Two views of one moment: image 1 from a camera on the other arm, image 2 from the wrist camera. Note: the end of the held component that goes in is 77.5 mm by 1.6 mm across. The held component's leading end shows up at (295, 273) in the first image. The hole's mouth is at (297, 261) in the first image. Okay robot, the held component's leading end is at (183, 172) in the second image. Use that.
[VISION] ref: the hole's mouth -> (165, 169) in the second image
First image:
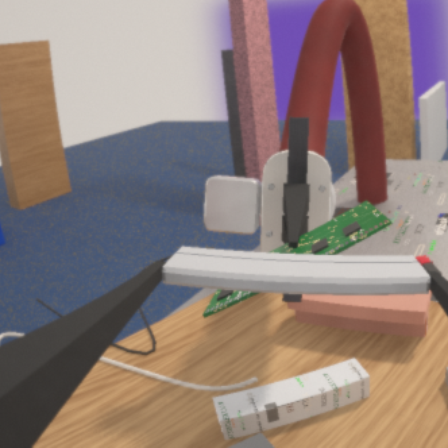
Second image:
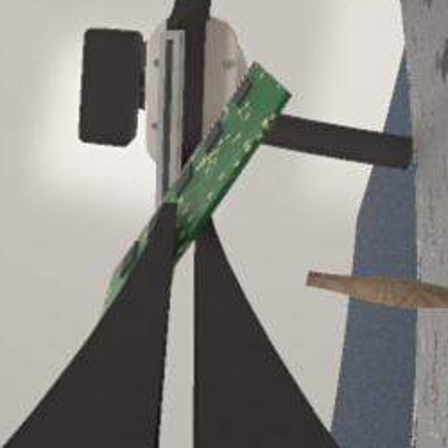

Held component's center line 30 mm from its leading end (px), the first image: (296, 253)
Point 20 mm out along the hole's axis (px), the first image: (297, 246)
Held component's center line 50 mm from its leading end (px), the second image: (180, 239)
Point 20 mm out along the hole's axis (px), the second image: (158, 189)
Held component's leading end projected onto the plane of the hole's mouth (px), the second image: (184, 169)
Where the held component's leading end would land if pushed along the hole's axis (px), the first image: (295, 277)
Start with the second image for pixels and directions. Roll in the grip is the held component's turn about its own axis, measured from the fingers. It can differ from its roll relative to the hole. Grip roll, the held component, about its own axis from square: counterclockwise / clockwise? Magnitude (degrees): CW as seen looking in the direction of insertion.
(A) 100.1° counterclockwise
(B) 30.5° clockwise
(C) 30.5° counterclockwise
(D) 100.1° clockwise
B
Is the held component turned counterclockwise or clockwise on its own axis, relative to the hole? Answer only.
Clockwise
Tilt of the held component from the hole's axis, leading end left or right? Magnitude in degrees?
Left, 3.1°
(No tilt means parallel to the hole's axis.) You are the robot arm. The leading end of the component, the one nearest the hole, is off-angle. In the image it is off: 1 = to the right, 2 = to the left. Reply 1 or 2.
2
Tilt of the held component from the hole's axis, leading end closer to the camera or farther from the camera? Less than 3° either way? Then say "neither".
neither
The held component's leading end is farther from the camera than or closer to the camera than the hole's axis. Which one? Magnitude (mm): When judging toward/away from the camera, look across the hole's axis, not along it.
Closer, 2 mm
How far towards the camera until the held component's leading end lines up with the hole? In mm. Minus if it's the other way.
-2
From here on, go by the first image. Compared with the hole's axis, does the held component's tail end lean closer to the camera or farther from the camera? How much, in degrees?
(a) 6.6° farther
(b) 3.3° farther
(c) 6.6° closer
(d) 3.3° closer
b
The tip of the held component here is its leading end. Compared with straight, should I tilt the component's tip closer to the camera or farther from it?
Farther from the camera.
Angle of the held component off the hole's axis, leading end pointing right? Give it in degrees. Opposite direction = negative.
0.2
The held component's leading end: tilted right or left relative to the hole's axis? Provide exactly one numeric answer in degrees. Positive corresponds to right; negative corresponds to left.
0.2
